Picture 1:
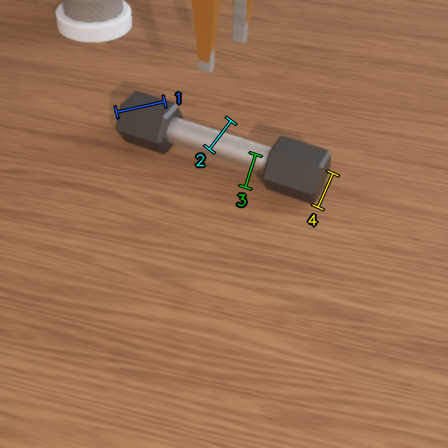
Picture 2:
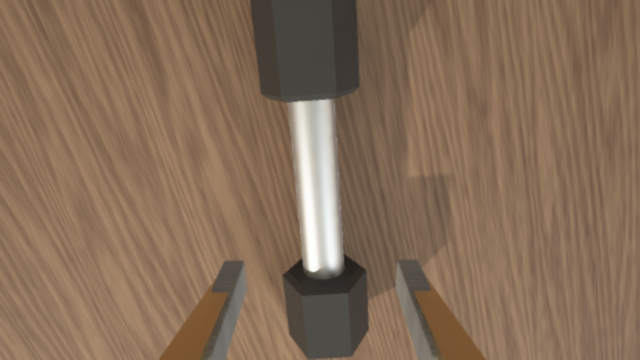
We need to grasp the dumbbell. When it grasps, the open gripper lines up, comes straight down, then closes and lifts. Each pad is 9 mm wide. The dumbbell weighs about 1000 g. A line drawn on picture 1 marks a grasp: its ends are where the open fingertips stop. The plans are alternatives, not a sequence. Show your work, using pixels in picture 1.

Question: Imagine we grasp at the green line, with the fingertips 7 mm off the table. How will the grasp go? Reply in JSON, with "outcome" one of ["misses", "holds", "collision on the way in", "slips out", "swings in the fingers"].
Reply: Open fingertips: (245, 187) and (255, 154)
Way in: clear.
The fingers overlap it by 27 mm from their tips.
Width at the pads: 26 mm
Once gripped, the pads press on it about 15° from head-on.
Weight: about 1000 g
Center of mass: (220, 145), 32 mm horizontally from the middle of where it's gripped
That's more twist than the pads can resist.
Answer: {"outcome": "swings in the fingers"}

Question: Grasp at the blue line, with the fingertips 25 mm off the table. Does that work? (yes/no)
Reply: Open fingertips: (116, 112) and (164, 101)
Way in: clear.
The fingers overlap it by 19 mm from their tips.
They meet a corner or a slope.
That's too steep for friction to hold.
Answer: no
